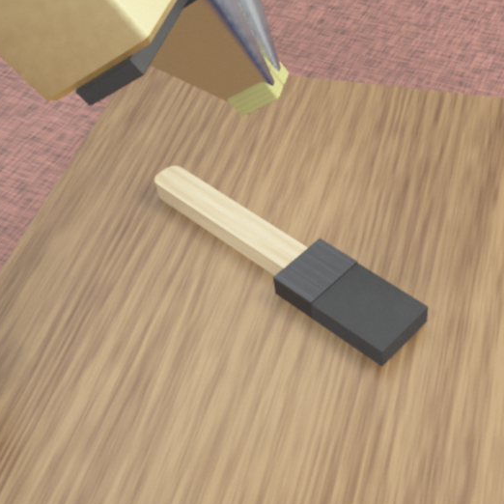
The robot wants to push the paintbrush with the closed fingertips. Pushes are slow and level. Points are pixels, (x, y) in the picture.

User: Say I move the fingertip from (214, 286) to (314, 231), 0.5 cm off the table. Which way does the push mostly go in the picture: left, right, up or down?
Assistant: right

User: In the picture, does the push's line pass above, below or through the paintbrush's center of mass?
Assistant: Above it

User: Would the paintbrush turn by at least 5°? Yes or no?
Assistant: Yes
